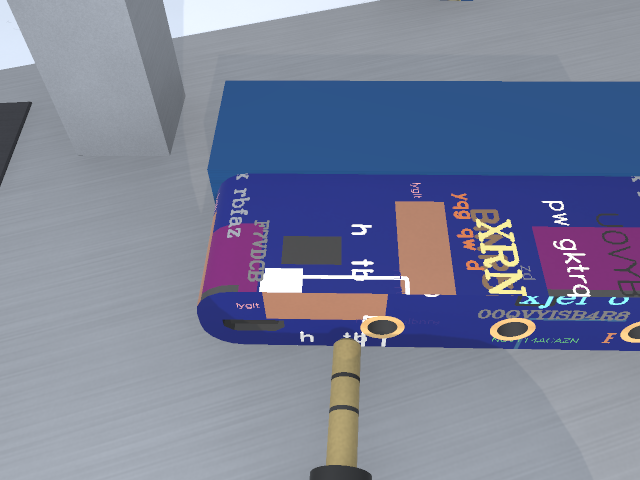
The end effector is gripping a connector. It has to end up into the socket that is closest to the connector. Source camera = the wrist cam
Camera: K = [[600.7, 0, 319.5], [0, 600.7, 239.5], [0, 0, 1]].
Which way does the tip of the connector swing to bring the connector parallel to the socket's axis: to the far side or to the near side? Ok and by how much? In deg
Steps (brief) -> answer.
If it were straight, the connector would be seen about 61° from end-on
It's seen about 61° from end-on
Its tail end leans 61 - 61 = 0°
So: 0°

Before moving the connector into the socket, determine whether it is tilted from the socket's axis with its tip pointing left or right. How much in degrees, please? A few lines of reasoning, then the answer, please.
Tip at (347,342)
20 mm back along its center line: (343,426)
If it were straight, that would be at (347,426)
The difference has a component of 4.1 px left
At about 4.74 px/mm, that's 4.1 / 4.74 = 0.9 mm
Its tail end leans asin(0.9 / 20) = 3° that way, so its tip points right
So: right, 3°

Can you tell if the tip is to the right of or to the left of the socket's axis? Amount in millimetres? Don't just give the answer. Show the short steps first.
Tip at (347,342), socket at (382,327)
Gap along the axis ≈ 3.9 mm
Pushed straight in, it lands at (347,327)
Its miss has a component of 35.0 px left
Scale that way ≈ 4.27 px/mm
Offset = 35.0 / 4.27 = 8.2 mm
So: left, 8.2 mm

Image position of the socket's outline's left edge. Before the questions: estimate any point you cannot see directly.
(367,327)

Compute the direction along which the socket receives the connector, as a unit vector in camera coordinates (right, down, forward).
[0.03, -0.78, 0.62]

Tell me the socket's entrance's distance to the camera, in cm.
14.3 cm

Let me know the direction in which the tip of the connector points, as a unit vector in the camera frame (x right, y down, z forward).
[0.07, -0.78, 0.62]

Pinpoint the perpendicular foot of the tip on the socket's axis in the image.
(383,342)

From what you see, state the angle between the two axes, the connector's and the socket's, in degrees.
2°
